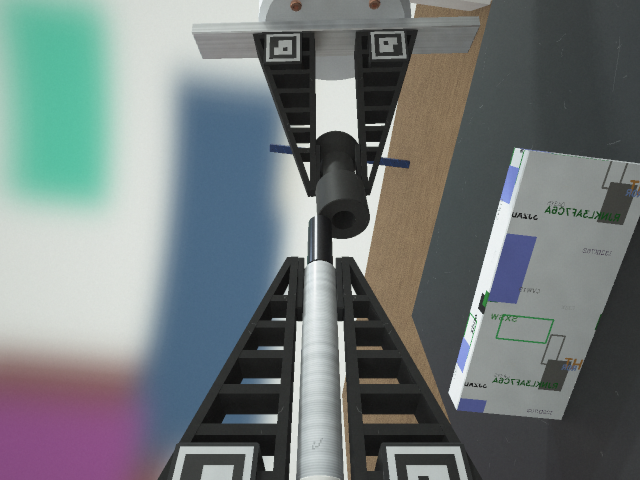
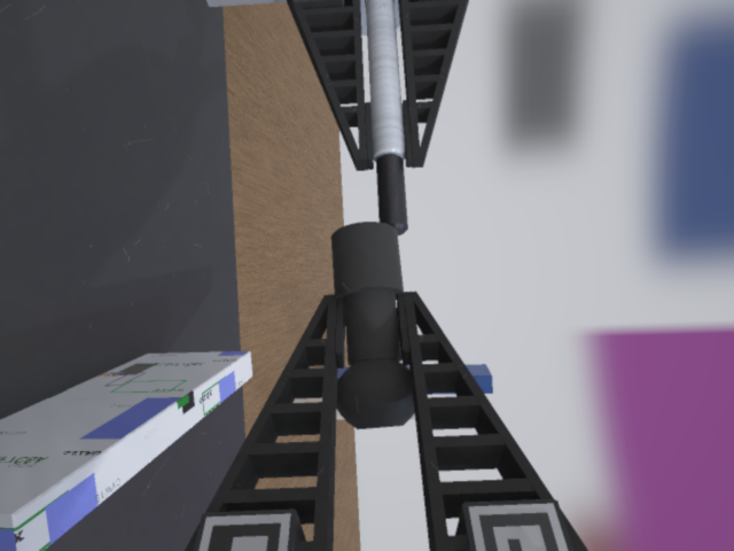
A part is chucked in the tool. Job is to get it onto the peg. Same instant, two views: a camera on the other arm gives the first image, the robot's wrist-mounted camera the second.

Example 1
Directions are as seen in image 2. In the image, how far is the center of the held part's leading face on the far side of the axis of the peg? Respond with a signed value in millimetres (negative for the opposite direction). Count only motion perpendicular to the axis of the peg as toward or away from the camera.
-0.6
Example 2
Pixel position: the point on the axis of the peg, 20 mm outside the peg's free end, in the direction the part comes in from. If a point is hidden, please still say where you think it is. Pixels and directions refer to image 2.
(398, 297)
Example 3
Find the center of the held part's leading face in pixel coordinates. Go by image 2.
(364, 235)
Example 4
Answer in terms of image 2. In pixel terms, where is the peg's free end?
(394, 232)
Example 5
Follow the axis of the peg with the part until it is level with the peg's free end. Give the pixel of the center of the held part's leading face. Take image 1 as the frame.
(343, 221)
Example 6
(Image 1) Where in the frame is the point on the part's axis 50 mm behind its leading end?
(334, 151)
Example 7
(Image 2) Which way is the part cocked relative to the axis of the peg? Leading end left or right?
left
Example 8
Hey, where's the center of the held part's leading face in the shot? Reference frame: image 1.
(343, 220)
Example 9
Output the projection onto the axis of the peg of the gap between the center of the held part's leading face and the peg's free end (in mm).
0.7 mm
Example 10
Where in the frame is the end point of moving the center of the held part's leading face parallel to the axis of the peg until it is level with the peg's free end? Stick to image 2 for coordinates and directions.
(364, 233)
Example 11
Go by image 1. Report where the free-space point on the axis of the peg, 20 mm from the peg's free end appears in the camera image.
(320, 191)
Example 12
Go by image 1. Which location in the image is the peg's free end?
(320, 222)
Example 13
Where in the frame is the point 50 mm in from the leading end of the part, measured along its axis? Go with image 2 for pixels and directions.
(379, 411)
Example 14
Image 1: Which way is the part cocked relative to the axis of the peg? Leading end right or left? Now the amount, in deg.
right, 2.3 deg
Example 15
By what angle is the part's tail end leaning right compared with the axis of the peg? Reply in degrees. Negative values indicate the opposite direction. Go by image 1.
-2.3
